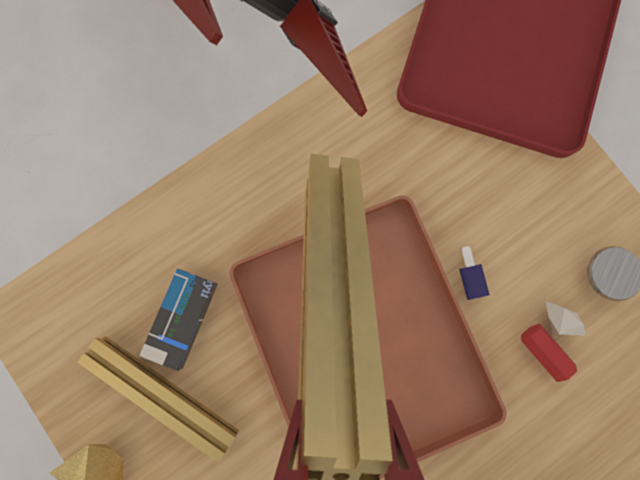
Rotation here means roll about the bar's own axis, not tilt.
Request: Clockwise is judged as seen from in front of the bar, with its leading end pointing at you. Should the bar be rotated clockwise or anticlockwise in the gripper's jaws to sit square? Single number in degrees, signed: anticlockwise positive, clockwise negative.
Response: -7.6
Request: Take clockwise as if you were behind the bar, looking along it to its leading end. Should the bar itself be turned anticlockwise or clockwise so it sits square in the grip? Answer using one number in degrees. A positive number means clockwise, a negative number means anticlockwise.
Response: -7.6
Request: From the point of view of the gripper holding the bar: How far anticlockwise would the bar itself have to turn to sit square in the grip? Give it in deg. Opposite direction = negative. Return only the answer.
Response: 7.6
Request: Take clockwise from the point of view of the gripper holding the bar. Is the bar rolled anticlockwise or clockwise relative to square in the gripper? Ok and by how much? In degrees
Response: 7.6° clockwise
